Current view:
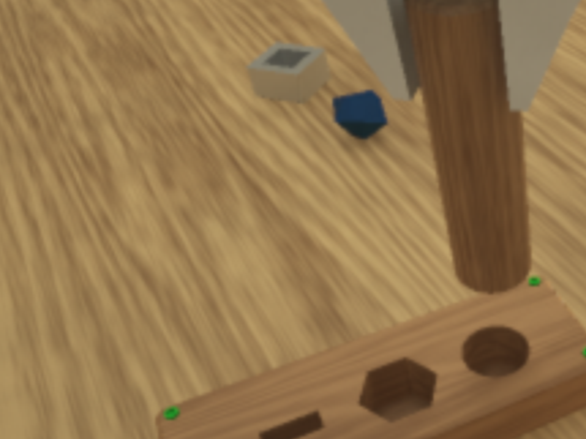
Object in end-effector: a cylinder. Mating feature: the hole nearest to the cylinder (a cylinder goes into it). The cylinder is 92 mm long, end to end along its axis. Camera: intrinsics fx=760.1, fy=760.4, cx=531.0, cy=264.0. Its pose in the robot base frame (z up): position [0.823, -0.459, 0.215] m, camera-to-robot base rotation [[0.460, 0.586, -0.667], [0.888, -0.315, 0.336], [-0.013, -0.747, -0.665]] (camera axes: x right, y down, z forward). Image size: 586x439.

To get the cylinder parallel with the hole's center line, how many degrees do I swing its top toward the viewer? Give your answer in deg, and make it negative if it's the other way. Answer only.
-8

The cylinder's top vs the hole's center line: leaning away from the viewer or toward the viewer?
toward

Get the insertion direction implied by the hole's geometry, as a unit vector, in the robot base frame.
[0.00, 0.00, -1.00]

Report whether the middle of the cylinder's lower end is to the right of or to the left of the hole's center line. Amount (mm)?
1 mm right

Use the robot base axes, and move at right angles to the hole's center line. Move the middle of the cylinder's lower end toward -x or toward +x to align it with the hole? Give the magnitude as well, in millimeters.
5 mm -x

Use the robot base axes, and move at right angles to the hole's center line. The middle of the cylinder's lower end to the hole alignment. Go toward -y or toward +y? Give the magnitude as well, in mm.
1 mm +y

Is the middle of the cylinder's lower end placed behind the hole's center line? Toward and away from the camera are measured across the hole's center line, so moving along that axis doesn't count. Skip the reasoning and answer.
no

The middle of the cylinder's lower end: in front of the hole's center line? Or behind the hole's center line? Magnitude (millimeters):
5 mm in front

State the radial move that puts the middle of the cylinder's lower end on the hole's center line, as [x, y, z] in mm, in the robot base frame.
[-5.0, 1.0, 0.0]

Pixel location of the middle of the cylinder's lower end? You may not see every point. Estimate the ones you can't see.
(493, 266)

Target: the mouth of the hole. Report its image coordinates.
(495, 350)

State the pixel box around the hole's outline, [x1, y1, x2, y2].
[461, 325, 529, 377]

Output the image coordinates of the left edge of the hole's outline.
(461, 353)

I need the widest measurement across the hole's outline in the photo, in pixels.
69

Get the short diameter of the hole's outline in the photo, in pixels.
51

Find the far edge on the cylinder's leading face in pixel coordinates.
(491, 241)

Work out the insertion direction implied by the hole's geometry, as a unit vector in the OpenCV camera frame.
[0.01, 0.75, 0.67]

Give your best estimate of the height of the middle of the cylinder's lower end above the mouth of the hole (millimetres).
43

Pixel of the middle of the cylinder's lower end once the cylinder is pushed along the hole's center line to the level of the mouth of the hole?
(499, 361)

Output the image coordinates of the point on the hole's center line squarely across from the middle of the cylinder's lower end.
(489, 255)

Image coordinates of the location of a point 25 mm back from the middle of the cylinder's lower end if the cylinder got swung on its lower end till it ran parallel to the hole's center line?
(489, 198)
